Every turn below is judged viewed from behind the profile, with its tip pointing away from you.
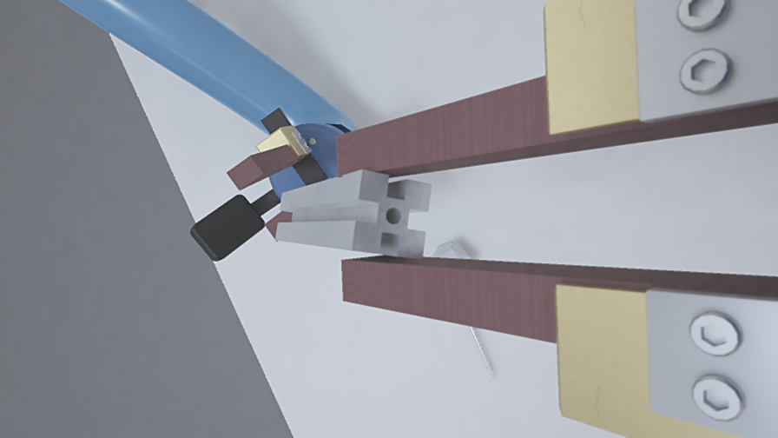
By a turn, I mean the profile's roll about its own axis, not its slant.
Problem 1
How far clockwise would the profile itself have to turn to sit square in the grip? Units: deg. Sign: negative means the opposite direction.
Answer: -11
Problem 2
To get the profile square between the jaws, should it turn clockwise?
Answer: No
